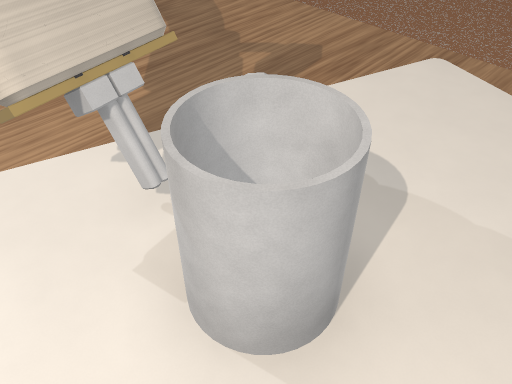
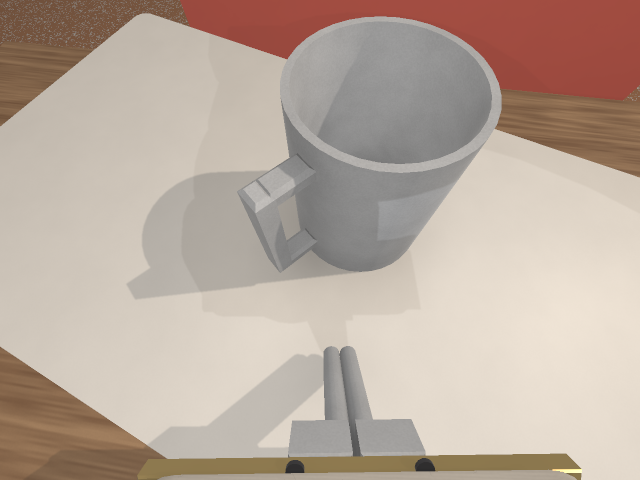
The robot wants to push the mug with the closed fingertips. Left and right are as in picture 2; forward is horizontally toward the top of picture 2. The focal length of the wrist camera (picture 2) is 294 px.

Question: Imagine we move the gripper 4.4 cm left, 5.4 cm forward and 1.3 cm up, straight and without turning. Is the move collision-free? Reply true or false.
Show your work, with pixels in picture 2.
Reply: Path of the gripper's tip: (339, 359) to (259, 255)
Height above the table: 1.5 cm to 2.8 cm
After 5.5 cm, a finger hits the mug at (279, 265).
Answer: false

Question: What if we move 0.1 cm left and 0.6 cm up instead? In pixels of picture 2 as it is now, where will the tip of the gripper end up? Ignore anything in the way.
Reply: (338, 359)
